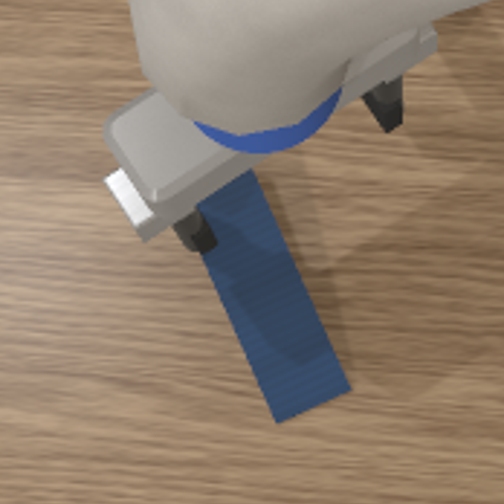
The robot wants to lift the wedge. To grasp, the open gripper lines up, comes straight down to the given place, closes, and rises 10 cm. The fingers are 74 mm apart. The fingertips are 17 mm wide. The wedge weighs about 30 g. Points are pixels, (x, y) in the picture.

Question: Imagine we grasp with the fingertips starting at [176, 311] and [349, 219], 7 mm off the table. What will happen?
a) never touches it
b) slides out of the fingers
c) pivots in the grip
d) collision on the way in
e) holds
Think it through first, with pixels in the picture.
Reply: Way in: clear.
The fingers overlap it by 9 mm from their tips.
Width at the pads: 30 mm
Once gripped, the pads press on it head-on.
Weight: about 30 g
Center of mass: [251, 267], 1 mm horizontally from the middle of where it's gripped
The pads can hold that.
Answer: e
